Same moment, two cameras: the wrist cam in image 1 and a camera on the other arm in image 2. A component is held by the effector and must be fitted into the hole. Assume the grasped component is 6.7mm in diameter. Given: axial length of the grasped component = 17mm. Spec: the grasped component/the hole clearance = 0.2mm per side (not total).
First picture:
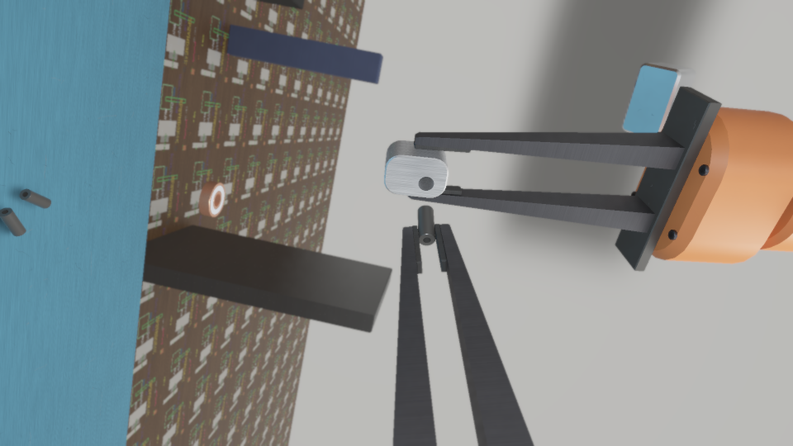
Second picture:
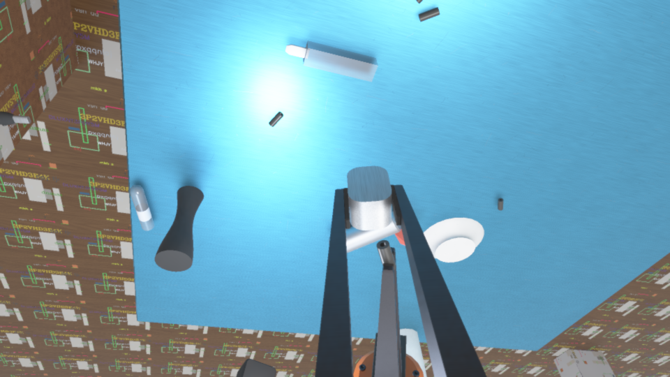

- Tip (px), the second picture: [382, 244]
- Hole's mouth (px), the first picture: [426, 183]

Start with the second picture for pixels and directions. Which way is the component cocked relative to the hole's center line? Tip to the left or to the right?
Left
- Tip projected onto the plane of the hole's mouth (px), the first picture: [424, 190]
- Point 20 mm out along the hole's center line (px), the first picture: [427, 206]
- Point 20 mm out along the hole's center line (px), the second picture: [376, 247]

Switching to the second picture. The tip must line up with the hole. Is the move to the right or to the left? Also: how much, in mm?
3 mm left

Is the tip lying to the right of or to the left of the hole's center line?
Right
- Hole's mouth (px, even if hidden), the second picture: [375, 217]
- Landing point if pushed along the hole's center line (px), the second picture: [382, 216]
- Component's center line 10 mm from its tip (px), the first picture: [426, 227]

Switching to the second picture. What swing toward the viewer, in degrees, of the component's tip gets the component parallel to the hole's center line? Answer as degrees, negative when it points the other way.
1
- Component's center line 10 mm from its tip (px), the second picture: [387, 258]
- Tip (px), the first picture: [425, 211]

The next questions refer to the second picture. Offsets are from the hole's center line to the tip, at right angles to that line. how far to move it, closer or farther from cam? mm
closer, 1 mm

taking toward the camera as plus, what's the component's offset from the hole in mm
-1 mm

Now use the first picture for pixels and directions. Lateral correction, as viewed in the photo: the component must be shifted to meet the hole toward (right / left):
Right
